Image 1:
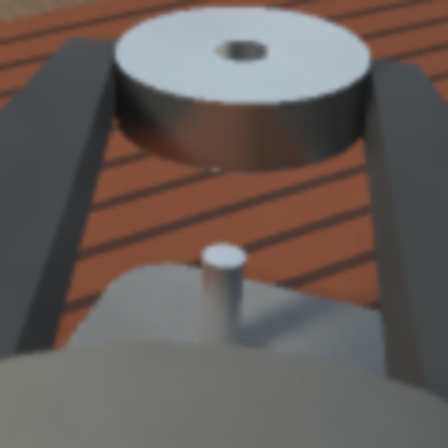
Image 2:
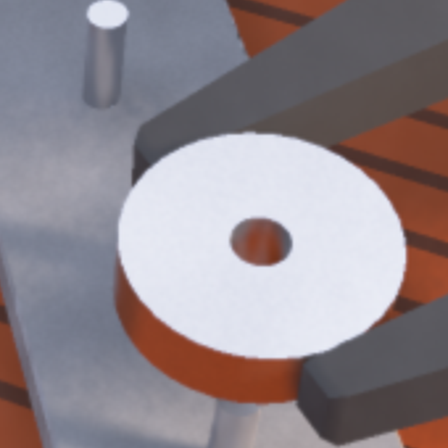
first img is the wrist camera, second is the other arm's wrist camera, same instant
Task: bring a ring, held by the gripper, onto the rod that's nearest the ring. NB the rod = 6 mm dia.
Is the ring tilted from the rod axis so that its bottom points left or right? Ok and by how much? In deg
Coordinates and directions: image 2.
1 deg left
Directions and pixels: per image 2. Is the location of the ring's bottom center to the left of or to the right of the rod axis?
left
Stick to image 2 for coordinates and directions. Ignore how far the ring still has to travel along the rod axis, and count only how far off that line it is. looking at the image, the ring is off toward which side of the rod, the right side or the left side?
the left side
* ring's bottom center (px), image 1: [241, 117]
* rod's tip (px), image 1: [224, 255]
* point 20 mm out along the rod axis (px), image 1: [233, 127]
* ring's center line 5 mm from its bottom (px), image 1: [242, 83]
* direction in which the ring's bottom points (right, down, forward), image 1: [0.02, 0.83, 0.56]
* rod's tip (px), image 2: [239, 397]
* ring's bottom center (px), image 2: [250, 290]
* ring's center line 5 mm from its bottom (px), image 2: [255, 265]
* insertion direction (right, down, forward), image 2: [0.04, 0.57, 0.82]
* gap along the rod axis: 21.2 mm
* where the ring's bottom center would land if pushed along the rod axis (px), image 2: [230, 395]
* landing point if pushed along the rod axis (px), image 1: [230, 253]
